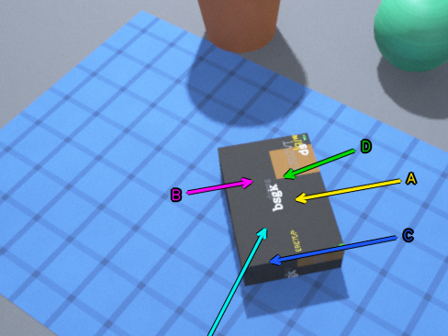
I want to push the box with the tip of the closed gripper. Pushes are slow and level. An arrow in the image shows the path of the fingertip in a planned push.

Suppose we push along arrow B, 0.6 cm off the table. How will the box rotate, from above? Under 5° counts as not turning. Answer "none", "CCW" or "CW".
CW
